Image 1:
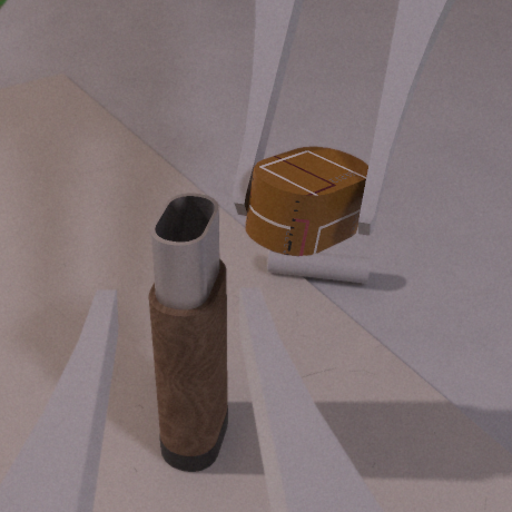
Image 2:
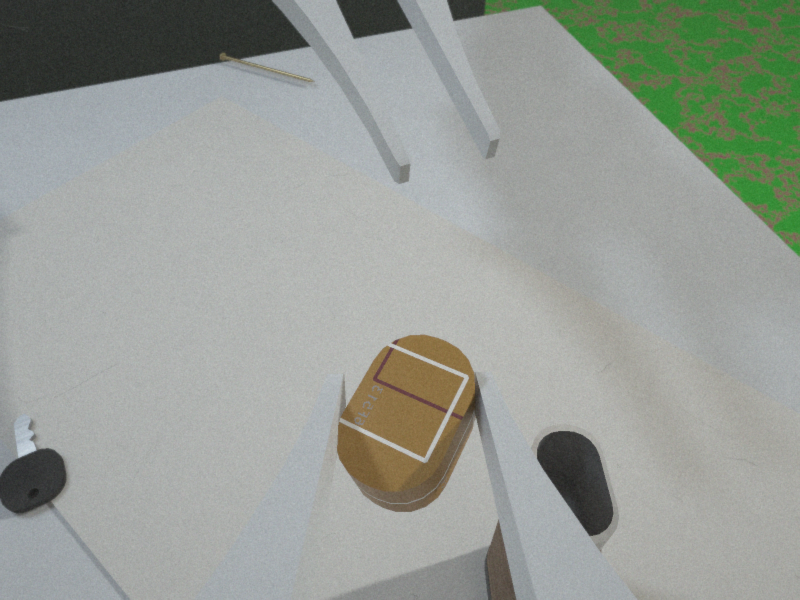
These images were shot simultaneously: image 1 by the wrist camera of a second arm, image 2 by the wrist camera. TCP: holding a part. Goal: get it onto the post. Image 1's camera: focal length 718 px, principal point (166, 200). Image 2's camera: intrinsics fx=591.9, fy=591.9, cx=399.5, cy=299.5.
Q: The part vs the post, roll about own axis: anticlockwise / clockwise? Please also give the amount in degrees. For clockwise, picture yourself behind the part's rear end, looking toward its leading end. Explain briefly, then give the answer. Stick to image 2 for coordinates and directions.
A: Across its leading end, its midline runs from (371, 416) to (459, 457)
Matched to the post, that would run from (365, 440) to (463, 432)
So it's rolled about 30° clockwise
So: Clockwise, 30°

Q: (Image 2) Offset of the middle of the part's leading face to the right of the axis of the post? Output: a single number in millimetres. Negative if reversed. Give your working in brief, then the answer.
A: Leading end at (414, 436), post at (573, 480)
Gap along the axis ≈ 8.0 mm
Pushed straight on, it lands at (414, 452)
Its miss has a component of 161.4 px to the left
Scale that way ≈ 4.65 px/mm
Offset = 161.4 / 4.65 = 34.7 mm
So: -34.7

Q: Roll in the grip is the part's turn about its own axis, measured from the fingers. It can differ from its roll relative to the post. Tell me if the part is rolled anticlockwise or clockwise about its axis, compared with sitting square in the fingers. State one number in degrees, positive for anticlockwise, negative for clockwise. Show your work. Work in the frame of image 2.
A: Across its leading end, its midline runs from (371, 416) to (459, 457)
Square in the fingers, that would run from (365, 438) to (464, 434)
So it's rolled about 28° clockwise
So: -28

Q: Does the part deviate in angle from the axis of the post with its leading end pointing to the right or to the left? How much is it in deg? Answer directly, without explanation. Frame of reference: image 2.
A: Right, 3°

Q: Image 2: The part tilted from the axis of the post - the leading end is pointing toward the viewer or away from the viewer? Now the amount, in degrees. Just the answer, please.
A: Away, 8°

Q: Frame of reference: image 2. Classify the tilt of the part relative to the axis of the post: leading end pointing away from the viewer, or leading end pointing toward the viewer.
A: Away
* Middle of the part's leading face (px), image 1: (301, 227)
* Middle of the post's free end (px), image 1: (185, 217)
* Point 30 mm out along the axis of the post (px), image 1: (181, 123)
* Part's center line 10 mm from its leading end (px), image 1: (308, 193)
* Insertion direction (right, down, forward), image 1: [0.05, 0.84, 0.54]
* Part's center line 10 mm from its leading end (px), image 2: (409, 419)
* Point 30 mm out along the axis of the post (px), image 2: (608, 414)
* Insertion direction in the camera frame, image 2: [0.02, 0.63, 0.78]
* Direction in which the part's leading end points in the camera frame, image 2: [0.12, 0.52, 0.84]
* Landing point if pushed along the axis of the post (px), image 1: (300, 252)

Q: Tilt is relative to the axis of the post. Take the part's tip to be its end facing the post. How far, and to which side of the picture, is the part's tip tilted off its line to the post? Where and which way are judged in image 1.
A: 7° to the left

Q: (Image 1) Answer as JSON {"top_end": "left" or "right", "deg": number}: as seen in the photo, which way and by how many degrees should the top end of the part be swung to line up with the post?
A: {"top_end": "left", "deg": 7}
